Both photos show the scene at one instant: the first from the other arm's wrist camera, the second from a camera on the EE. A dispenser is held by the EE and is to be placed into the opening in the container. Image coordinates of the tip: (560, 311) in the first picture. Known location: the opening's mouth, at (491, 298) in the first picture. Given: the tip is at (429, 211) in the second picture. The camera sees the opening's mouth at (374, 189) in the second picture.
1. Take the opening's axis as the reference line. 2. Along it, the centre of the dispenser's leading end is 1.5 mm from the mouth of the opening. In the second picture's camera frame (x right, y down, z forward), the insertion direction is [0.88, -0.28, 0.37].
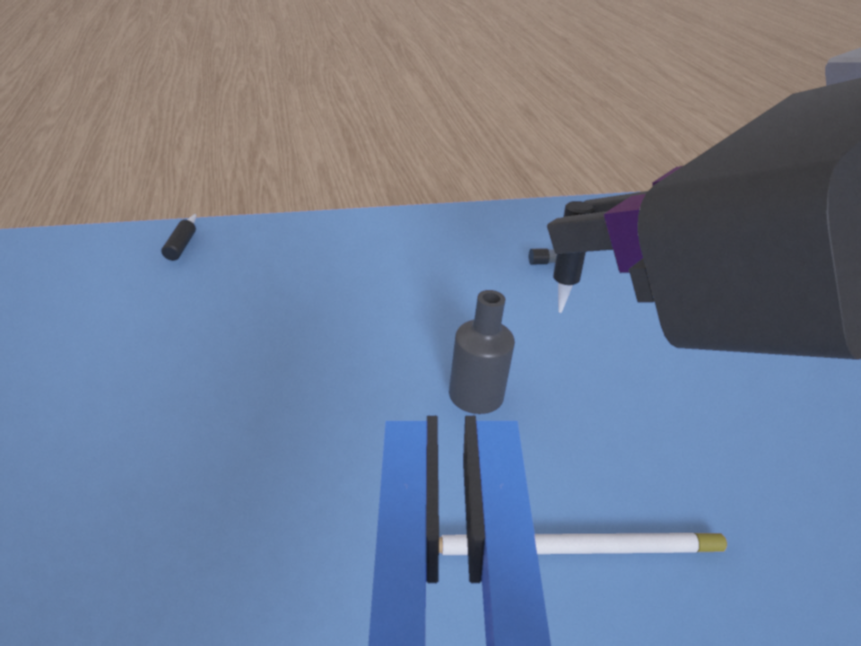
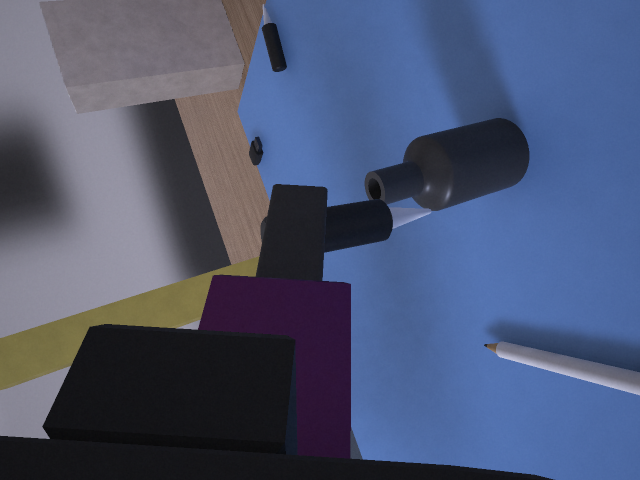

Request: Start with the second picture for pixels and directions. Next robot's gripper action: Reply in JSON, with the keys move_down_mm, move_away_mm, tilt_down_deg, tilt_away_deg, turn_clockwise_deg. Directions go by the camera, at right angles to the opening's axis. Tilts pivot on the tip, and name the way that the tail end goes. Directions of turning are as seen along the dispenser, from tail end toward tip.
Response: {"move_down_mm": -12.2, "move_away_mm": 29.9, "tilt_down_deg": 7, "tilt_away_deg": 0, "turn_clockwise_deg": 0}
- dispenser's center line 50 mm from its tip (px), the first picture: (579, 208)
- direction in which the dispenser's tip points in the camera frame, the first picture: [-0.05, 0.84, 0.53]
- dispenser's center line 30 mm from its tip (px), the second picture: (341, 226)
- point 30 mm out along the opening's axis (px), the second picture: (301, 210)
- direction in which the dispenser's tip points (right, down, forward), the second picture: [0.91, -0.17, 0.37]
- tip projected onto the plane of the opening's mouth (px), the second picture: (433, 209)
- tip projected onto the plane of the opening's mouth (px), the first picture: (559, 314)

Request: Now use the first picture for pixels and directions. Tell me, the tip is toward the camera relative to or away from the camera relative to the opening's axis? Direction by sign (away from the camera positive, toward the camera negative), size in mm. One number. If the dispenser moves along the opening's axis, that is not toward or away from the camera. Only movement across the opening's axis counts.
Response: -2.5

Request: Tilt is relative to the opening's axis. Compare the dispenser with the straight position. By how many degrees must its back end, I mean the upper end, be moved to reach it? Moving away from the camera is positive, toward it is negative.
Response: -6.2°

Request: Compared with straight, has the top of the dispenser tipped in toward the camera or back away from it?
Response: It has tipped 6.2 degrees back away from the camera.
